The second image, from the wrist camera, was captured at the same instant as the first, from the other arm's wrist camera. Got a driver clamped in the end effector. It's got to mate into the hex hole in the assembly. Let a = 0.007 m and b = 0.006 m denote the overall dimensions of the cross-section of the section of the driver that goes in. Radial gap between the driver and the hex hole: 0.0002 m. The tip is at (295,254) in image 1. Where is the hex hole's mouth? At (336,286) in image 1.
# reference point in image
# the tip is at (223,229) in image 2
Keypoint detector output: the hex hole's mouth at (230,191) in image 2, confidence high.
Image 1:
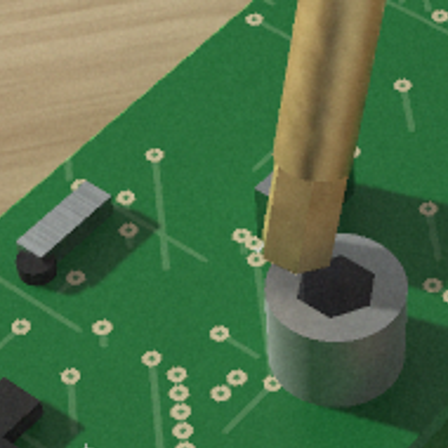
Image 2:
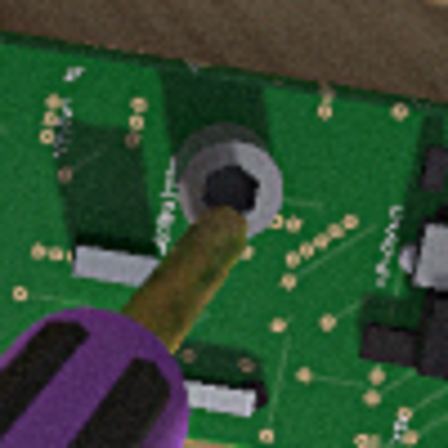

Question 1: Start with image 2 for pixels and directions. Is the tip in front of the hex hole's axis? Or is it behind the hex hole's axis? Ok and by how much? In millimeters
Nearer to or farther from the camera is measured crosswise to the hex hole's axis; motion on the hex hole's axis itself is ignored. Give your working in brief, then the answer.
Image 2: tip at (223,229), hex hole at (230,191)
Image 1: tip at (295,254), hex hole at (336,286)
Let g be the gap along the axis, d the offset away from image 2's camera, and s the offset to the right in image 2
s ≈ -2.3 mm
In image 2 it looks 4.1 mm out along the axis: 0.3 g + 0.95 d + 0.02 s = 4.1
In image 1 it looks 2.8 mm out along the axis: 0.66 g + 0.12 d - 0.74 s = 2.8
Solving: g = 0.9 mm, d = 4.1 mm
So: Behind, 4.1 mm
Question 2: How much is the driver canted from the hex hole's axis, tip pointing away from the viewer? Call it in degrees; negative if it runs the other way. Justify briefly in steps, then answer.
Tip at (223,229)
50 mm back along its center line: (129,353)
If it were straight, that would be at (273,384)
The difference has a component of 63.6 px toward the viewer
At about 9.56 px/mm, that's 63.6 / 9.56 = 6.7 mm
Its tail end leans asin(6.7 / 50) = 8° that way, so its tip points away from the viewer
So: 8
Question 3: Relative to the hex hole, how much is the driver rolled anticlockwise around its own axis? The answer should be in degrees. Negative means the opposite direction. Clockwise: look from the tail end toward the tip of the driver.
9
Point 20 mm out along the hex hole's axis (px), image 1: (335,120)
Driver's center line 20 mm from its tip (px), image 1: (332,54)
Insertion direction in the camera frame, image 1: [0.01, 0.54, 0.84]
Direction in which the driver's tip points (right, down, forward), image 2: [0.35, -0.18, 0.92]
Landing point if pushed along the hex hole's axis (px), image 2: (223,227)
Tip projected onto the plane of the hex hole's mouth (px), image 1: (295,261)
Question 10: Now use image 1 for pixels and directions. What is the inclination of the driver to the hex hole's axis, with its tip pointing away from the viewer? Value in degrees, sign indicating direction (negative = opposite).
-13
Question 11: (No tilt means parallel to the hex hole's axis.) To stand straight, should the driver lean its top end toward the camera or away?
toward
